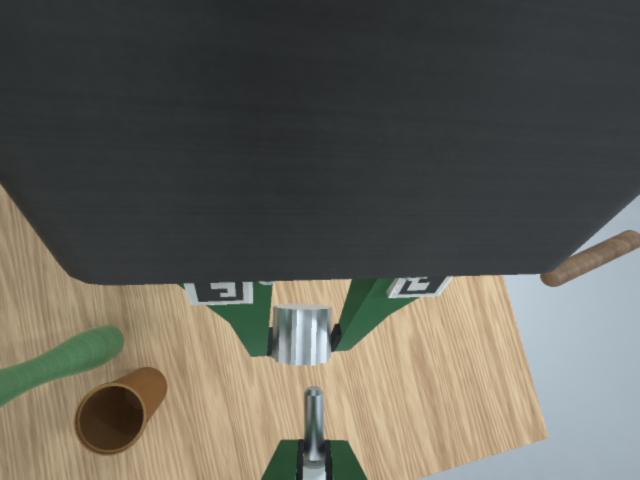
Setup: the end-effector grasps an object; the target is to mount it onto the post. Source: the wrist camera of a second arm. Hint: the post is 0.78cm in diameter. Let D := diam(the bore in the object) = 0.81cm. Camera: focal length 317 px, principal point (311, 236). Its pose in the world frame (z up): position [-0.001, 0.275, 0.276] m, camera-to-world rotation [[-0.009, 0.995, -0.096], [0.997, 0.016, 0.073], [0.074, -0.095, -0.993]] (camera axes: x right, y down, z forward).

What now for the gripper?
Shift the object 5 mm right and 14 mm closer to the camera. Then guide it straight on.
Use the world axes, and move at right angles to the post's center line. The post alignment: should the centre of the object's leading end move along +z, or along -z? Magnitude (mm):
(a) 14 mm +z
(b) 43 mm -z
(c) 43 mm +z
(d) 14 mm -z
a
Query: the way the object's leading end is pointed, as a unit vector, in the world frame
[1.00, -0.02, 0.01]
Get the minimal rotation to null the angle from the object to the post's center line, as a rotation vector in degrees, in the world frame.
[0, 0, 2]
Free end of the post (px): (313, 388)
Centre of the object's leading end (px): (301, 357)
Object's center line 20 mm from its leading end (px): (302, 310)
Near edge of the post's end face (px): (313, 390)
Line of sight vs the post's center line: 71°
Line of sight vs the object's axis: 75°
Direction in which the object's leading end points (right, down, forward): [-0.03, 0.99, -0.11]
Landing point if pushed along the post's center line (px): (301, 376)
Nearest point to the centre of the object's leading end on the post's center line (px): (313, 366)
